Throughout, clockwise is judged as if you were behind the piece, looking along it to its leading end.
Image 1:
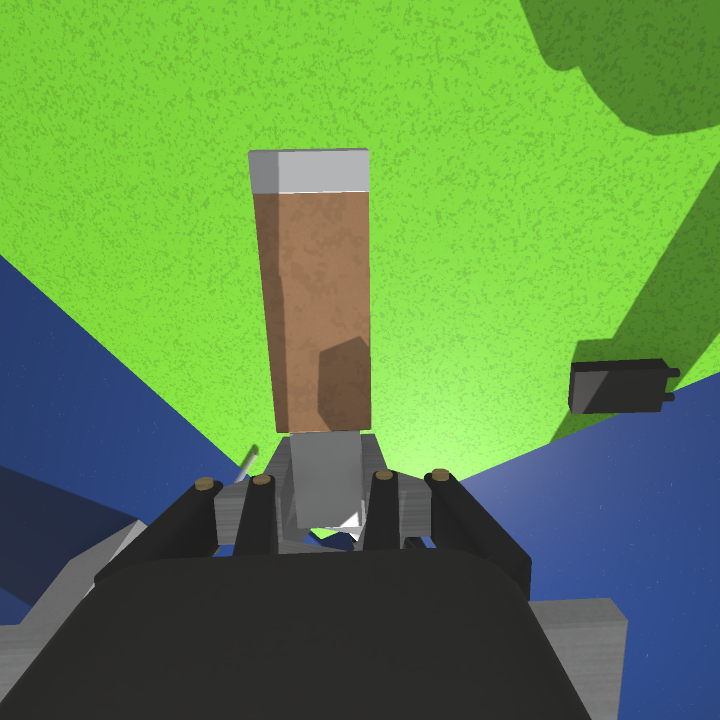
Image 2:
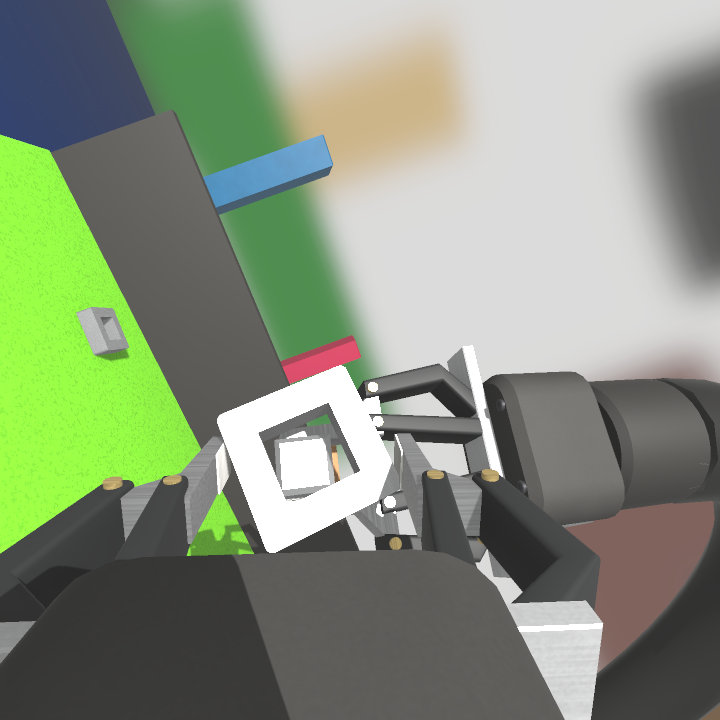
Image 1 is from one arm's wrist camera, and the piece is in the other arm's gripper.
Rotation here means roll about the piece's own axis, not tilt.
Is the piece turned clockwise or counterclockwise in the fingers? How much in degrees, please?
24° counterclockwise
